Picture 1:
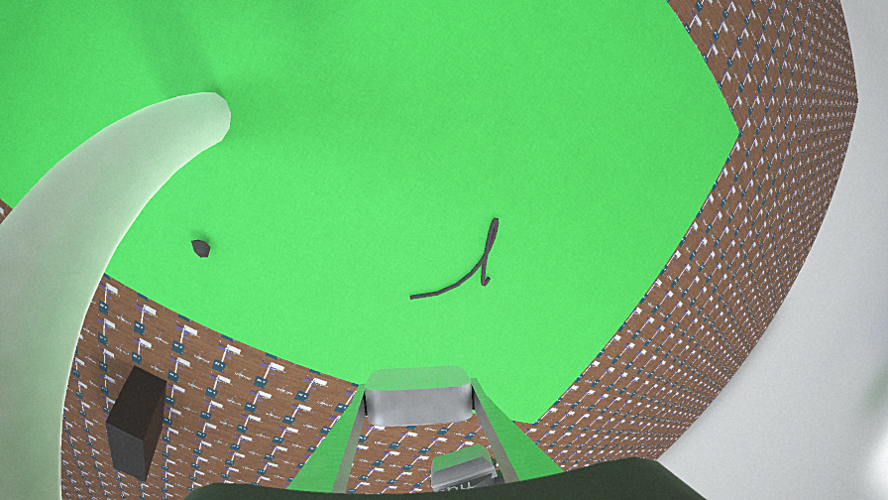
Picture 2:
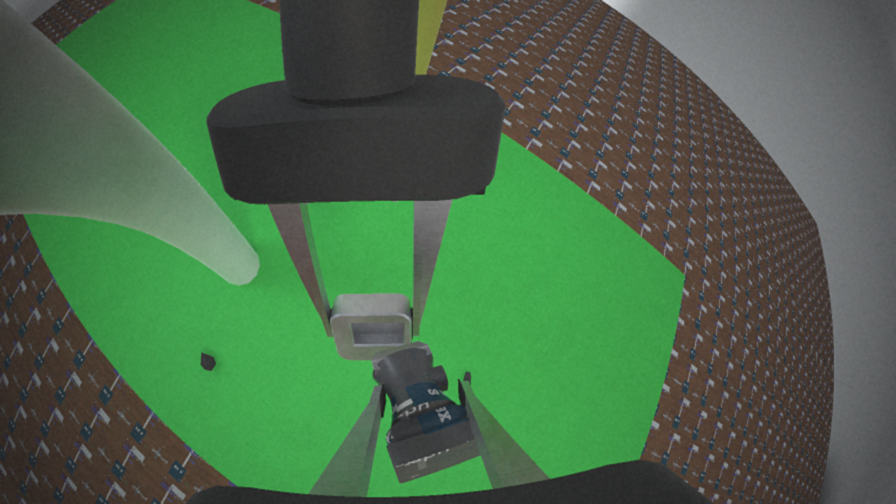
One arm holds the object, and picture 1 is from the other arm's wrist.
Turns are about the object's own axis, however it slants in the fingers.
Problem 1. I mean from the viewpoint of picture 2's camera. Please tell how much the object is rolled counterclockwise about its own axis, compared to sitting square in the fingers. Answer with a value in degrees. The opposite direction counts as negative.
0
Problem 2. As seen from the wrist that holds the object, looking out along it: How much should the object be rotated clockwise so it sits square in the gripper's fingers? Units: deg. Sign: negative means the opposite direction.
0
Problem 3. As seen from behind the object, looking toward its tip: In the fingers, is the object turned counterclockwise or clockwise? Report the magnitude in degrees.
0°
